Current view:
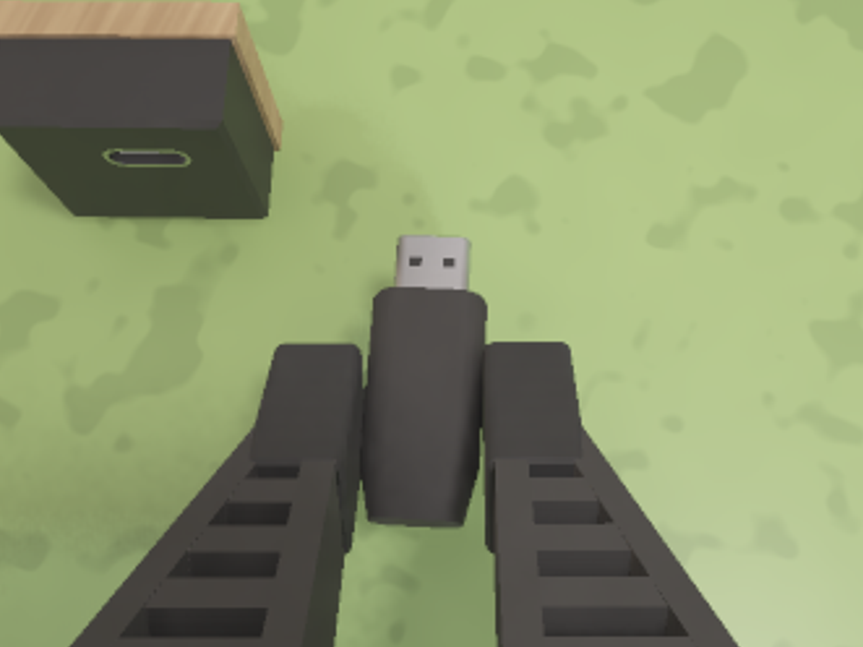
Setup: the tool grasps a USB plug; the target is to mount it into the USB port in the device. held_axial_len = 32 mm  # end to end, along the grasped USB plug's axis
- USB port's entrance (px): [147, 157]
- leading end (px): [434, 239]
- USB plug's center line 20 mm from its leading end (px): [422, 412]
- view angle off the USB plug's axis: 65°
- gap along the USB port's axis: 9.4 mm
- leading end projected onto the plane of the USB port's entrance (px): [437, 162]
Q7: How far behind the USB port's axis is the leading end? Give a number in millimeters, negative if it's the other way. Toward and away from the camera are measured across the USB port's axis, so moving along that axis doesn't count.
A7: -6.5
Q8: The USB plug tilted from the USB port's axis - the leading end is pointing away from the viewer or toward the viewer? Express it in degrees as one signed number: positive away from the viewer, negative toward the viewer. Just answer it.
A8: 2
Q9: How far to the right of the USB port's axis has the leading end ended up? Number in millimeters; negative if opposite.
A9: 32.7
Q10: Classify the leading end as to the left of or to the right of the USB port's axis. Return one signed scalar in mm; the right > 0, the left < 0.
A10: 32.7
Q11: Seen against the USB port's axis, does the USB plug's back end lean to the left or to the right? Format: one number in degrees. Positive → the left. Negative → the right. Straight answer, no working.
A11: 2
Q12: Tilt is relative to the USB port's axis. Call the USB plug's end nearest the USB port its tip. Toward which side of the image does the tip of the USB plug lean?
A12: Right
